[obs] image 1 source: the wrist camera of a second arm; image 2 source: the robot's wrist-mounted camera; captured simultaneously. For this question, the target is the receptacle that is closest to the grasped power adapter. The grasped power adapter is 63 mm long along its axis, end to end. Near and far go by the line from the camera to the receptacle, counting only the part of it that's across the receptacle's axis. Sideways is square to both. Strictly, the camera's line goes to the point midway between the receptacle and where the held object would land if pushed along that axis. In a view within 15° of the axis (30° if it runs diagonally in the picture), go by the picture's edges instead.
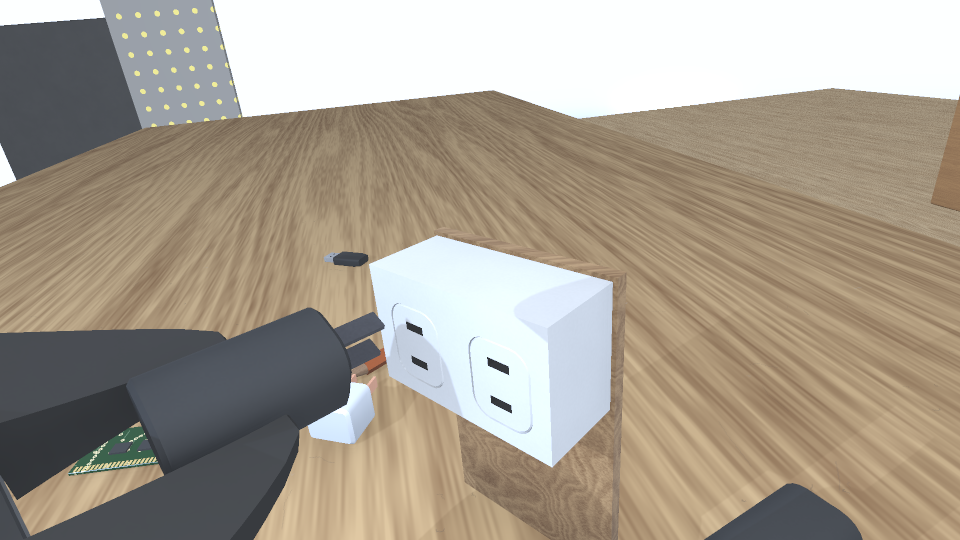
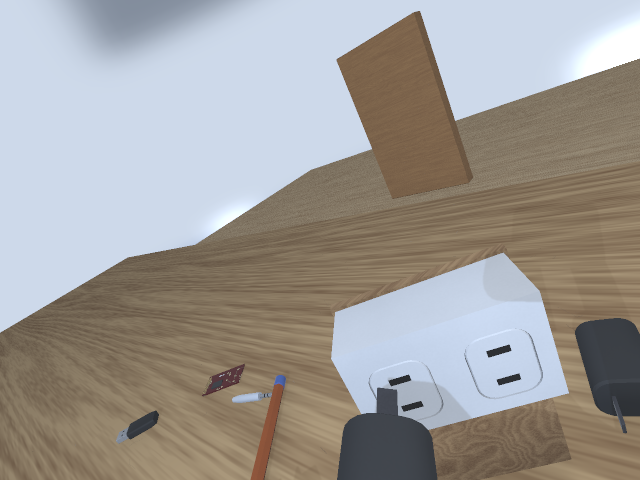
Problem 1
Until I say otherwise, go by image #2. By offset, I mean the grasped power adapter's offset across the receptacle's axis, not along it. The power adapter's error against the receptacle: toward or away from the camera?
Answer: Toward
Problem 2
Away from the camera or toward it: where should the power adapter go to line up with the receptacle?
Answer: Away from it
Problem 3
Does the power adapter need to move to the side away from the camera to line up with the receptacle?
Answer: Yes
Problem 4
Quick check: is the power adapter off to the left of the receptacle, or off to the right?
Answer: It's off to the left.
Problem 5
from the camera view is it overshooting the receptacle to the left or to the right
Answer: to the left
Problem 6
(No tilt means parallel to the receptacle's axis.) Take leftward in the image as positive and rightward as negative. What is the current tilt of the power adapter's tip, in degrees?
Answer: -4.7°
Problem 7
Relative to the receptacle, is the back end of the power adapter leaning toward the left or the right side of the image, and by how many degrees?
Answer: Toward the left side, 4.7 degrees
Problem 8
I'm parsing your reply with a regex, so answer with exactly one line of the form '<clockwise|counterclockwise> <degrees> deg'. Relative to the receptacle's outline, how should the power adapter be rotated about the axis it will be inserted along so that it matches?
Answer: counterclockwise 25.5 deg
